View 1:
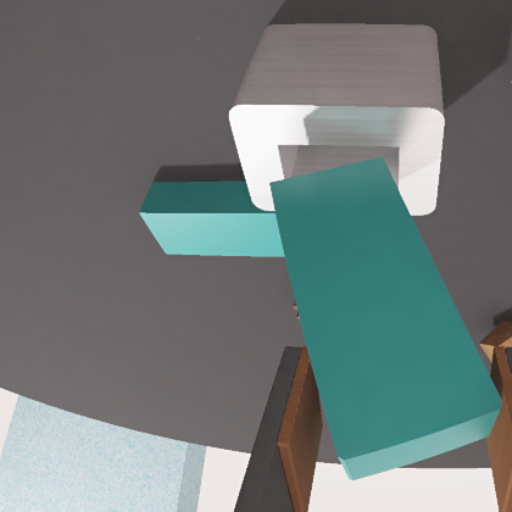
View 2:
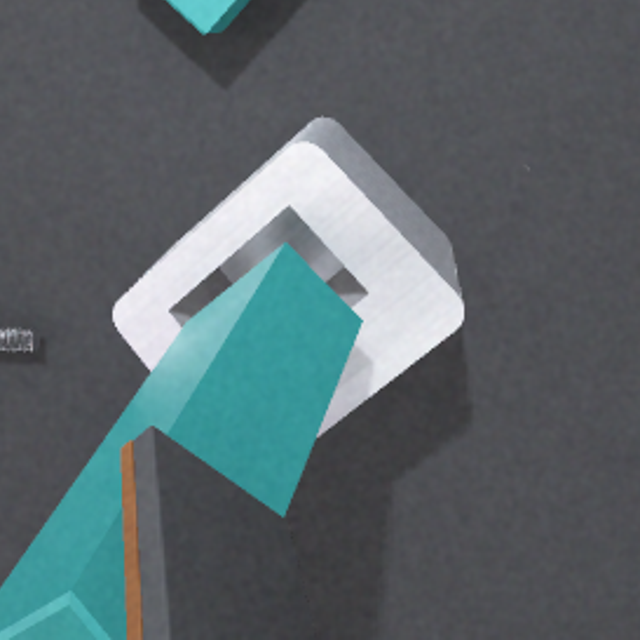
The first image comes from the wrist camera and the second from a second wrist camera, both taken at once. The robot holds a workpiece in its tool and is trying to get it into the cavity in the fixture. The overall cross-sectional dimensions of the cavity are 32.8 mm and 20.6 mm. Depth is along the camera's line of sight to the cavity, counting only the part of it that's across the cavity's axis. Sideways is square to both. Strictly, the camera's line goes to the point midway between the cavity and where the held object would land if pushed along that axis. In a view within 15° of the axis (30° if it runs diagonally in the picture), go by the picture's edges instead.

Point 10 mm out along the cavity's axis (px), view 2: x=255, y=320
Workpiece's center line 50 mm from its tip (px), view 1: x=387, y=355
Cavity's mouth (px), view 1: x=339, y=172
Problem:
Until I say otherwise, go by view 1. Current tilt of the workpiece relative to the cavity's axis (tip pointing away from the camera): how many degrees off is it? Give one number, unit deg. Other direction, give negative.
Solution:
8
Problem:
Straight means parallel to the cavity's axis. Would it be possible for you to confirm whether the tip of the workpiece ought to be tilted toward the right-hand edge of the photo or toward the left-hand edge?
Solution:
It ought to be tilted toward the right-hand edge.
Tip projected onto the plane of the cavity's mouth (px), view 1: x=332, y=168
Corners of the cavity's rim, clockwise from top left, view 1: x=276, y=144, x=399, y=146, x=398, y=198, x=287, y=195
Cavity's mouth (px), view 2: x=264, y=302
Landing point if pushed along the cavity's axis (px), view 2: x=277, y=303
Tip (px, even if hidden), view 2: x=270, y=319
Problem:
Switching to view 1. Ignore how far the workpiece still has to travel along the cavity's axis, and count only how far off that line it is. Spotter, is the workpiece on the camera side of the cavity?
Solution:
Yes
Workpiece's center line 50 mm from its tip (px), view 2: x=143, y=545
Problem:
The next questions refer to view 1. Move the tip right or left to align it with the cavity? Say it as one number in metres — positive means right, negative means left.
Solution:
0.0021
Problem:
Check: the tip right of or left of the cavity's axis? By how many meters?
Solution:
Left, 0.0021 m
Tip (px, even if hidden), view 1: x=329, y=192
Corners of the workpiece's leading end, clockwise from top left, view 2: x=192, y=321, x=287, y=244, x=358, y=316, x=254, y=387
